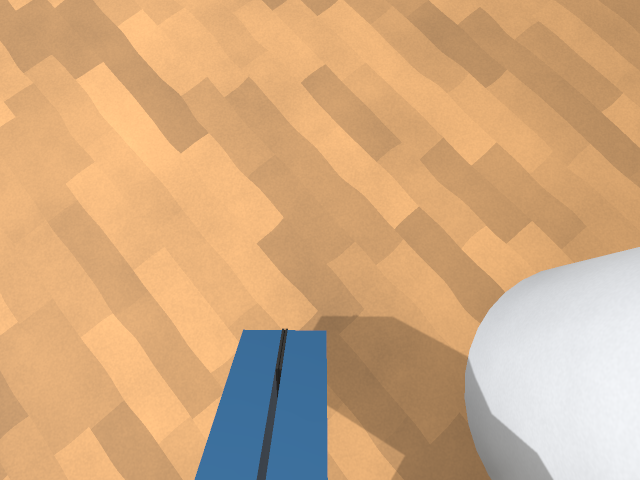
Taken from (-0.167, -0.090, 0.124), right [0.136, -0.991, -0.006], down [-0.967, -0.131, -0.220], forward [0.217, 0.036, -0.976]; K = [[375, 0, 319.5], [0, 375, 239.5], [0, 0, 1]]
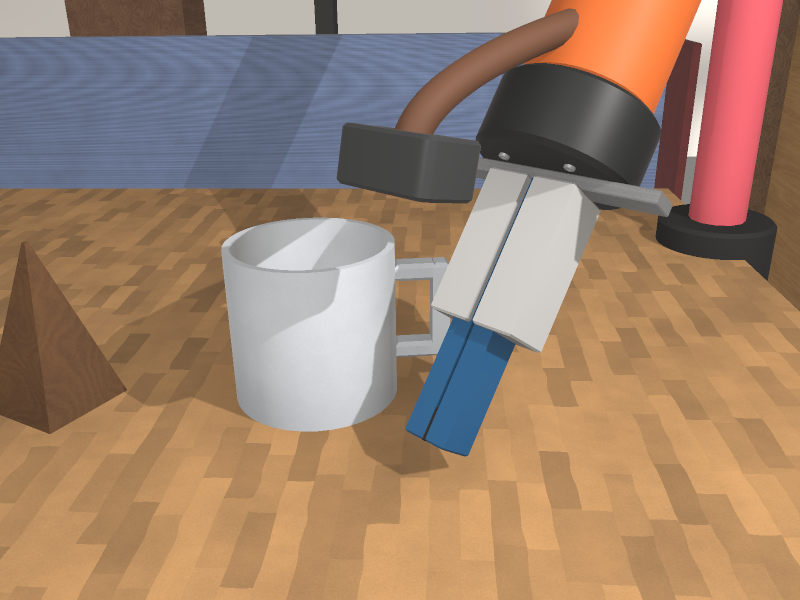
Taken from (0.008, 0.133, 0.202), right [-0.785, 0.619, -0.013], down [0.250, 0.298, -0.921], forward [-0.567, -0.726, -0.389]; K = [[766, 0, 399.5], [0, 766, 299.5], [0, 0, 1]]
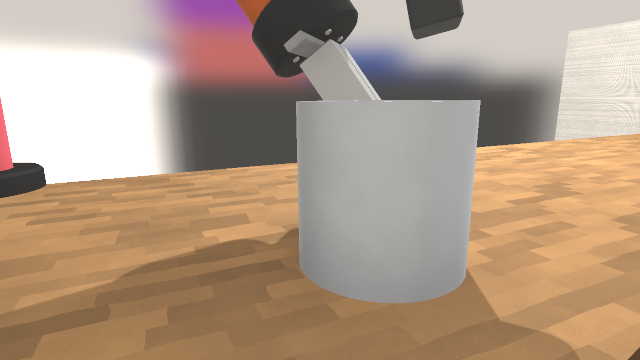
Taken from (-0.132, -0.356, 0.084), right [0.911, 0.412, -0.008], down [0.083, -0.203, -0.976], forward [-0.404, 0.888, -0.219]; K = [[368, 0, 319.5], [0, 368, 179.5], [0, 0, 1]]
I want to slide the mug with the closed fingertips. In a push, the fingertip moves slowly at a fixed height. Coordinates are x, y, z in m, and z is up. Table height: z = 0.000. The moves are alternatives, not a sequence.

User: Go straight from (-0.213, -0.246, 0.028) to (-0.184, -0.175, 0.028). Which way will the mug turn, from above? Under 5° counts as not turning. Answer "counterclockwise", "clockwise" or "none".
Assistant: none

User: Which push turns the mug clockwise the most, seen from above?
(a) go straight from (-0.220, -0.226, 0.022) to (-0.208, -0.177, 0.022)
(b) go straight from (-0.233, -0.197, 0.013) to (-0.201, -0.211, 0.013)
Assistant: (a)
